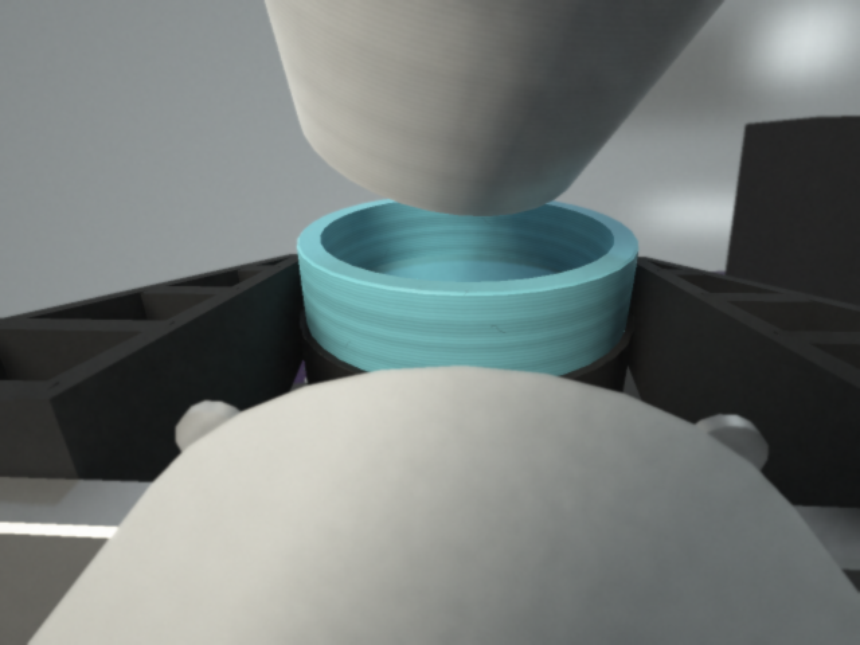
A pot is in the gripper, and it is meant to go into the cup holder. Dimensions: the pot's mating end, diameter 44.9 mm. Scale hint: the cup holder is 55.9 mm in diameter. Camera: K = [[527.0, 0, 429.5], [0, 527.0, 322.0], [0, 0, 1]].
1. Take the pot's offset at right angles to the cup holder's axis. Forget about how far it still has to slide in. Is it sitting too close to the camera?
Yes
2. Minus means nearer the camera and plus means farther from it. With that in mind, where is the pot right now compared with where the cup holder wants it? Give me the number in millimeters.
-12.1 mm
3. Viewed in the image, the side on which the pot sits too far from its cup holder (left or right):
Left
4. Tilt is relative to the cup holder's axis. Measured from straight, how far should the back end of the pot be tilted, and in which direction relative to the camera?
24°, away from the camera
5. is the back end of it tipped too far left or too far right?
right
